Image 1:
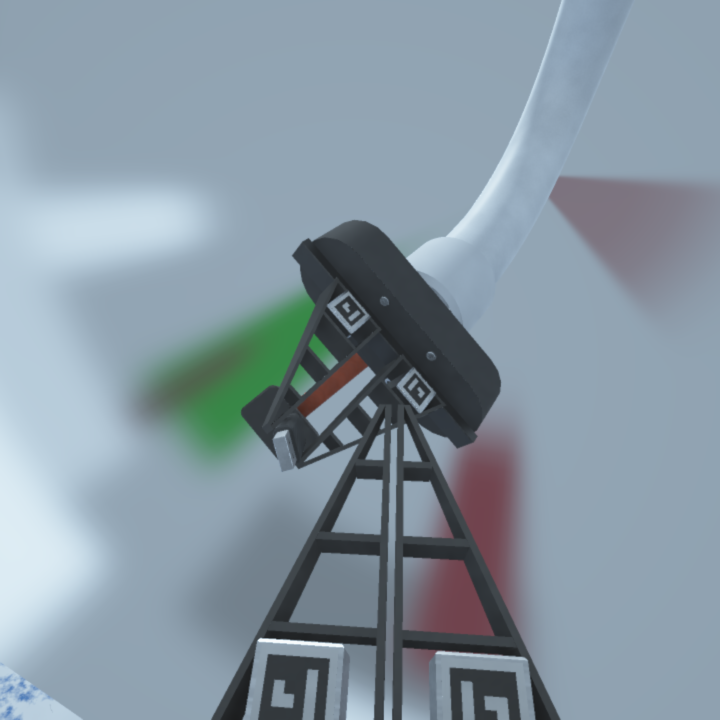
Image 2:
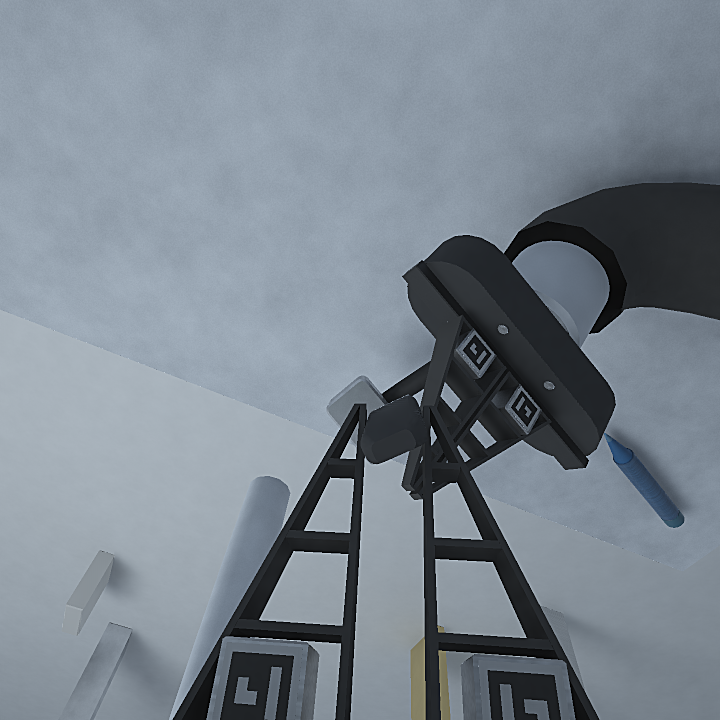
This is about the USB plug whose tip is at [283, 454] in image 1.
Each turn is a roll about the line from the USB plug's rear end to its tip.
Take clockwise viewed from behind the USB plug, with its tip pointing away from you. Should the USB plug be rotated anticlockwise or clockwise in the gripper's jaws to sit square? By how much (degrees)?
clockwise, 26°
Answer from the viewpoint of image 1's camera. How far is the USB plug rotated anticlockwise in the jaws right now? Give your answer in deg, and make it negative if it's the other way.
-26
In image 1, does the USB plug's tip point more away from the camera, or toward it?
toward
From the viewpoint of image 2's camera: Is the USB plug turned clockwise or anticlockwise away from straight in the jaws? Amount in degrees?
anticlockwise, 26°
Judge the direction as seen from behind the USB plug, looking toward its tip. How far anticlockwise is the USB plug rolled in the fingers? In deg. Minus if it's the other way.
26
